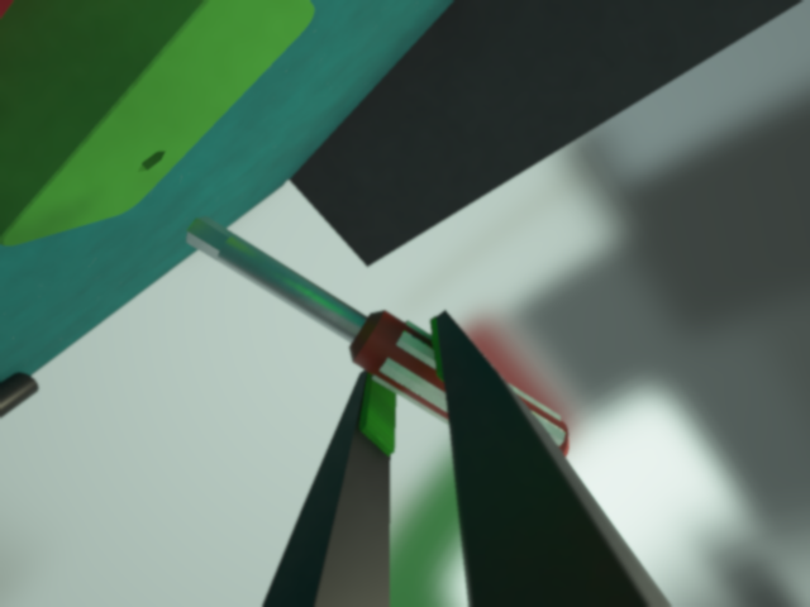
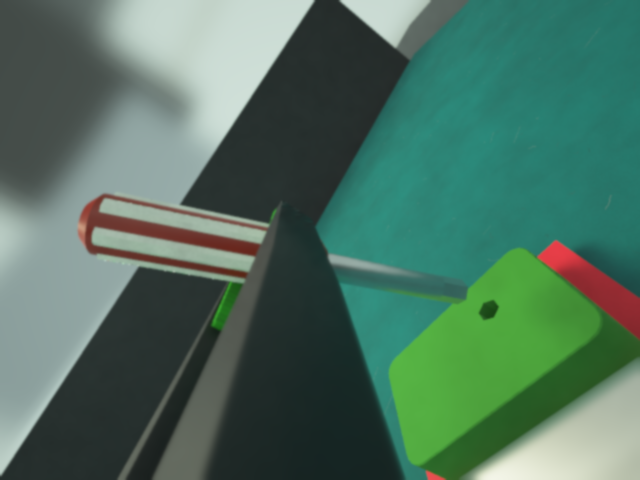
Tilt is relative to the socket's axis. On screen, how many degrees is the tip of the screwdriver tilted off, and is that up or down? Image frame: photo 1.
13°, down

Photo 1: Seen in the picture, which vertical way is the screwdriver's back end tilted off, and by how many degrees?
Up, 13°

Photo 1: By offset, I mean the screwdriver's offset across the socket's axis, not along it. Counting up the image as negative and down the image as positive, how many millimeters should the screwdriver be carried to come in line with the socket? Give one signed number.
-5 mm

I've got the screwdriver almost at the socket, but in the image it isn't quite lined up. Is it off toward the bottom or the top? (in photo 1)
bottom

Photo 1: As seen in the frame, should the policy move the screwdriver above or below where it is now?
Above

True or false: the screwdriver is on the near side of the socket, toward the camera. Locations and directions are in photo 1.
True

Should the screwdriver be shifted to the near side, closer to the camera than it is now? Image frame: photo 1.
No

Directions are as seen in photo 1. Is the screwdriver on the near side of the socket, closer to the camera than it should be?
Yes

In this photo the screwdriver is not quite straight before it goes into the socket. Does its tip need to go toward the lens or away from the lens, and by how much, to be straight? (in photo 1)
Toward the lens, 15°
